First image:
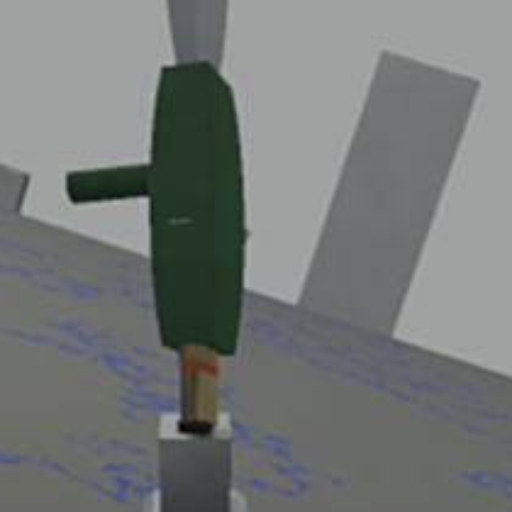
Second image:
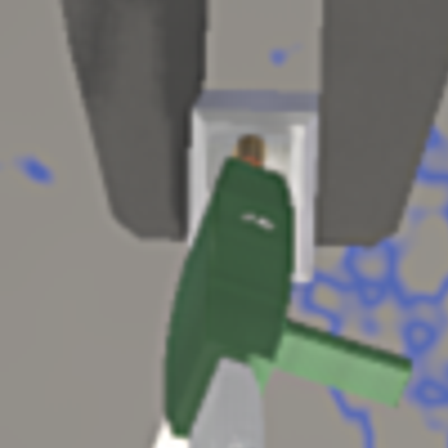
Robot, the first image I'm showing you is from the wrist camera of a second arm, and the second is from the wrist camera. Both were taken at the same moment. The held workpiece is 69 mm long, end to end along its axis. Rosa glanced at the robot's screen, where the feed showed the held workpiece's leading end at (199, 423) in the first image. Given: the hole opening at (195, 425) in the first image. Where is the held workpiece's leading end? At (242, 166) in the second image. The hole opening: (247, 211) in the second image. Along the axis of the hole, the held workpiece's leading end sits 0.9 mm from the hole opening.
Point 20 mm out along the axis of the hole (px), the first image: (195, 175)
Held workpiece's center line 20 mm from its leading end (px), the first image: (198, 176)
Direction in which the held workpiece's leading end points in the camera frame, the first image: [0.01, 0.99, -0.16]
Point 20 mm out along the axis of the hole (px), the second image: (233, 259)
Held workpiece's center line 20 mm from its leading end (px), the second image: (228, 323)
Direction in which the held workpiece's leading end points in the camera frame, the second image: [0.08, -0.46, 0.88]
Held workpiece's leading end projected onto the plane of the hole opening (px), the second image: (243, 165)
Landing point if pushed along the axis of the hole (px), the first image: (199, 435)
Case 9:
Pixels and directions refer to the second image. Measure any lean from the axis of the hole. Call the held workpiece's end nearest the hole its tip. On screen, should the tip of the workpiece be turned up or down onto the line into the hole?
down
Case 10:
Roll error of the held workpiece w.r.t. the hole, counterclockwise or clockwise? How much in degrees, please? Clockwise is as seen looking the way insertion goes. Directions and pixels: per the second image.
18.5° clockwise
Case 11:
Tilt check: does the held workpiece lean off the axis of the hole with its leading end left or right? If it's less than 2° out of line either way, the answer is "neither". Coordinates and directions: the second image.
neither
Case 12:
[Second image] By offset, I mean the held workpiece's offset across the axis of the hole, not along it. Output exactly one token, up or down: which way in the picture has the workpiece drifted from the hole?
up
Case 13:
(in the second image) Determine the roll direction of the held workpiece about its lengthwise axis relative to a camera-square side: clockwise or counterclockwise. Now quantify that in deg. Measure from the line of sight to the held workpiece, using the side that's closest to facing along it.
14.4° clockwise
